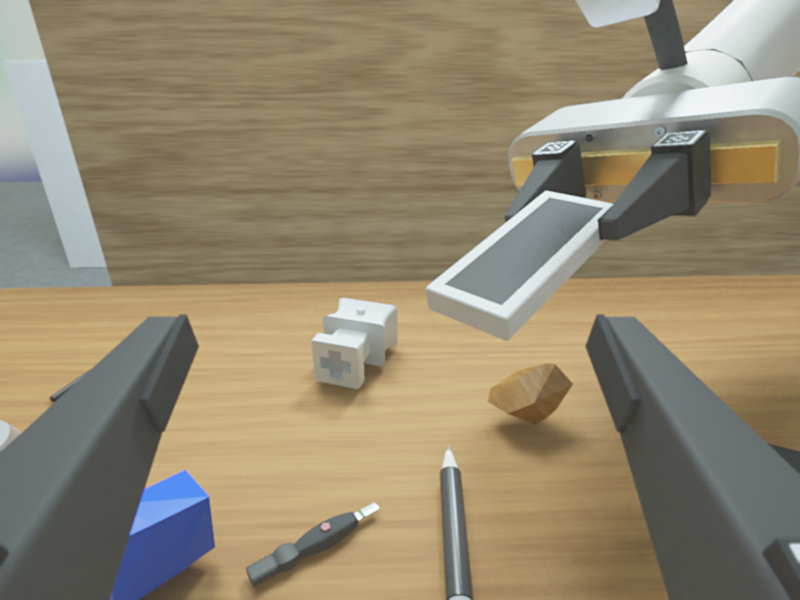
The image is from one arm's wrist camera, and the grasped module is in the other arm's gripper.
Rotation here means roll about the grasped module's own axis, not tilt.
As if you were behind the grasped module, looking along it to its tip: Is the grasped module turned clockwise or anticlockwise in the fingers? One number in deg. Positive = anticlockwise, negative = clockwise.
11
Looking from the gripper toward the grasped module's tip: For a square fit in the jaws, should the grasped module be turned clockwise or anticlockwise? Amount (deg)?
Clockwise, 11°
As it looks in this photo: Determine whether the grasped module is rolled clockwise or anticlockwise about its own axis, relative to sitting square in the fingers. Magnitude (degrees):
Clockwise, 11°
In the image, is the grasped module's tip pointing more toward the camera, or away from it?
Toward
